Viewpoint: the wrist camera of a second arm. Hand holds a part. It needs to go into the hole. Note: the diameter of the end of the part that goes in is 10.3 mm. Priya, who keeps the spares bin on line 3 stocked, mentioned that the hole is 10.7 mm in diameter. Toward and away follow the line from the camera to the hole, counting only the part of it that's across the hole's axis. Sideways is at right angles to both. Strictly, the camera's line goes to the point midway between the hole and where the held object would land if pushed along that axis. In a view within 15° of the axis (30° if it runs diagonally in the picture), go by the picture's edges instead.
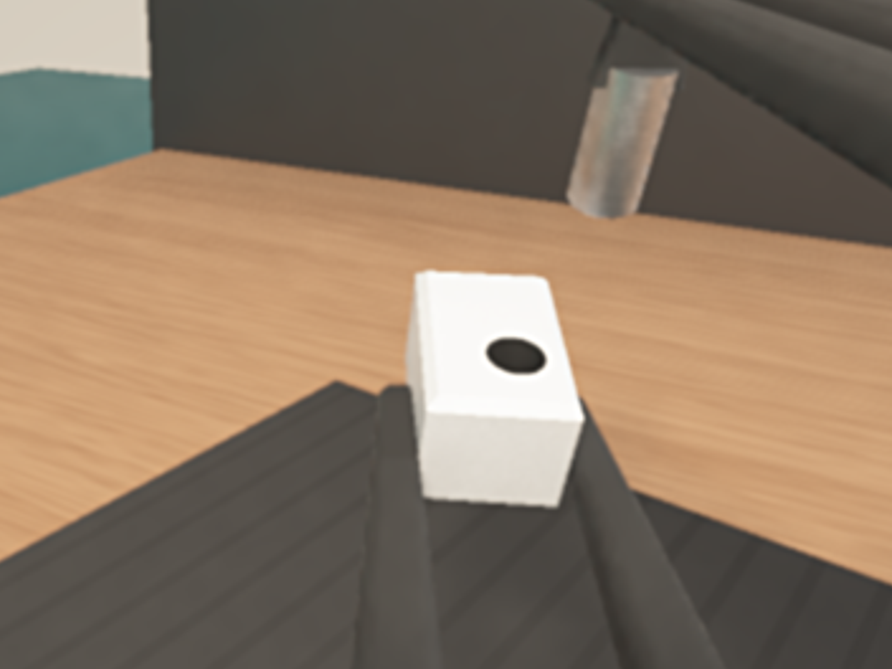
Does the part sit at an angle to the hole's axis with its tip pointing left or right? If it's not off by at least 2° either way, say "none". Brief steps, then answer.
Tip at (601, 202)
20 mm back along its center line: (635, 79)
If it were straight, that would be at (633, 80)
The difference has a component of 1.8 px right
At about 7.48 px/mm, that's 1.8 / 7.48 = 0.2 mm
Its back end leans asin(0.2 / 20) = 1° that way, so its tip points left
Final answer: none

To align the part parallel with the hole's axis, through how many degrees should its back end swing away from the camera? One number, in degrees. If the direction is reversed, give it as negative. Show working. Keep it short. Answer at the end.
If it were straight, the part would be seen about 61° from end-on
It's seen about 63° from end-on
Its back end leans 63 - 61 = 2° farther from the camera, so its tip points closer to the camera
Final answer: -2

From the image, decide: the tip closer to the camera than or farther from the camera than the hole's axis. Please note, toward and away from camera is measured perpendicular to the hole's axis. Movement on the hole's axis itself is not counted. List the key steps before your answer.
Tip at (601, 202), hole at (516, 355)
Gap along the axis ≈ 28.1 mm
Pushed straight in, it lands at (564, 341)
Its miss has a component of 24.4 px farther from the camera
Scale that way ≈ 3.61 px/mm
Offset = 24.4 / 3.61 = 6.8 mm
Final answer: farther
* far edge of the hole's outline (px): (521, 336)
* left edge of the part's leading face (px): (568, 196)
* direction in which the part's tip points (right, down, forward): [-0.02, 0.80, 0.59]
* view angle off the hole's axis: 51°
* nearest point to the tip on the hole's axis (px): (547, 215)
